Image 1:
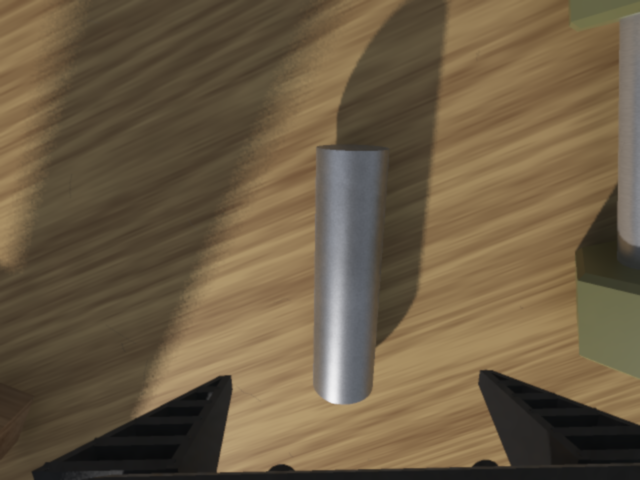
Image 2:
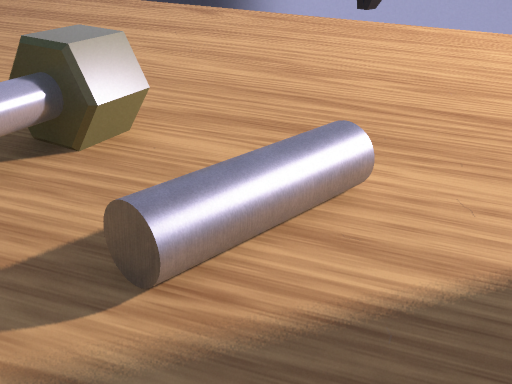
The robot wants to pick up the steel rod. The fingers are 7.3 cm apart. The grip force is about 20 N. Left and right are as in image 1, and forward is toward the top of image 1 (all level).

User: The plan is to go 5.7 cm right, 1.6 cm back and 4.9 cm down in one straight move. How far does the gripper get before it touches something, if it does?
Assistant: All the way
